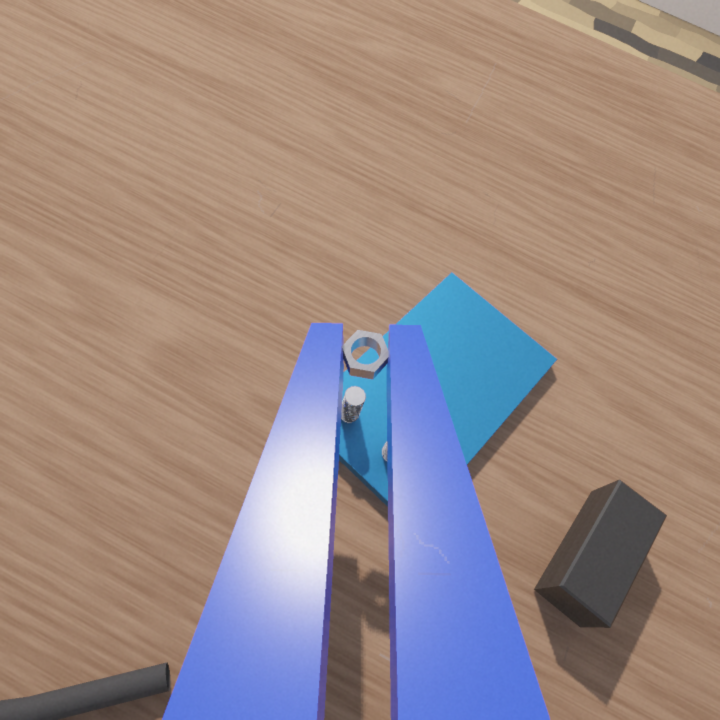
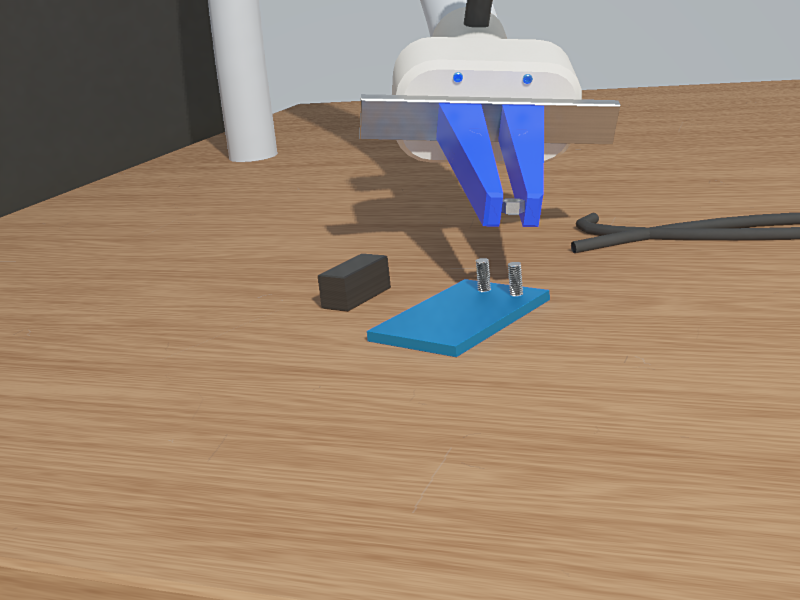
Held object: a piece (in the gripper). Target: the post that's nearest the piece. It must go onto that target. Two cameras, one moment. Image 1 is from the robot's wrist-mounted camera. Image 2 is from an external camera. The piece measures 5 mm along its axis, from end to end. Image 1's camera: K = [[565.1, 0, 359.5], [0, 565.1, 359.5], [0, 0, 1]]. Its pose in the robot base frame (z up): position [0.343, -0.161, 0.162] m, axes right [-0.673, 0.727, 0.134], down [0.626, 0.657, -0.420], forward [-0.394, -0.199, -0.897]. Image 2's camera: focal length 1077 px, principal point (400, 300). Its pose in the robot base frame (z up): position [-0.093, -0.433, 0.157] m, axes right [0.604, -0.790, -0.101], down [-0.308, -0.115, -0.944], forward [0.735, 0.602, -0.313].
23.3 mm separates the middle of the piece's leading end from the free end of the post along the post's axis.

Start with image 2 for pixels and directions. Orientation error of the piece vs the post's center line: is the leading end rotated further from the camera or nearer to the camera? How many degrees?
Nearer, 2 degrees
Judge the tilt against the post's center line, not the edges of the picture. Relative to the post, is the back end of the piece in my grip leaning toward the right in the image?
Yes
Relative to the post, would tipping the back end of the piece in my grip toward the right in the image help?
No
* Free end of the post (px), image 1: (355, 395)
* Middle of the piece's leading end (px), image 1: (364, 359)
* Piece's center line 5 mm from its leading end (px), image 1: (365, 350)
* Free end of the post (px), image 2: (514, 263)
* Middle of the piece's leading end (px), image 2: (512, 212)
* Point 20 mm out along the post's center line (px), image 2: (511, 219)
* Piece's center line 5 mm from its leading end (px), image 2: (512, 200)
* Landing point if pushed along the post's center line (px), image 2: (516, 263)
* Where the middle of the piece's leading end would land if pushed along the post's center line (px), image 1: (352, 395)
